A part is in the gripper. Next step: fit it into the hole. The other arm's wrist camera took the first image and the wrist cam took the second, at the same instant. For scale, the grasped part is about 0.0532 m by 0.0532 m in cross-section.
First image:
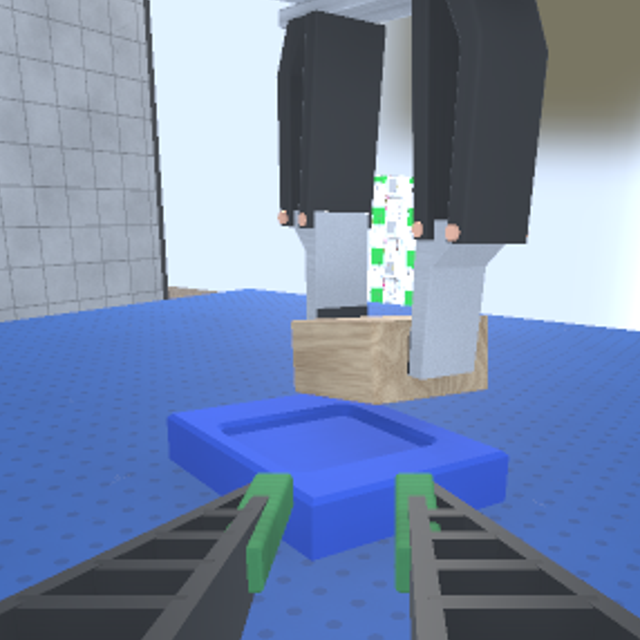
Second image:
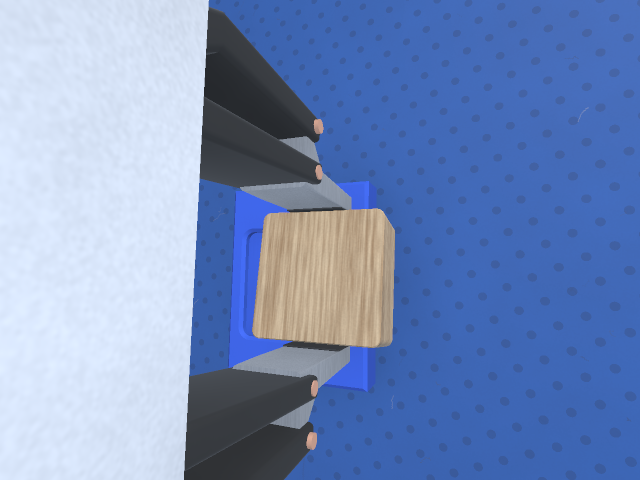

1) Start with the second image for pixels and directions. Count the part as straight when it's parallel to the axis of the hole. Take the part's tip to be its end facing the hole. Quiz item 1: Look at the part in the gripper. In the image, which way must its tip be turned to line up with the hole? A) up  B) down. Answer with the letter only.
A
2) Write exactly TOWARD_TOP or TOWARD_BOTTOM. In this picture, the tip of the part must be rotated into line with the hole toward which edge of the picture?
TOWARD_TOP
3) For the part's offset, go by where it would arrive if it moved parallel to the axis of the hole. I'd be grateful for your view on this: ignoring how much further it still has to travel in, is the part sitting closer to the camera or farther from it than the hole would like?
closer
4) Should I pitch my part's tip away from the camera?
No.
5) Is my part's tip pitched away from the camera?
Yes.
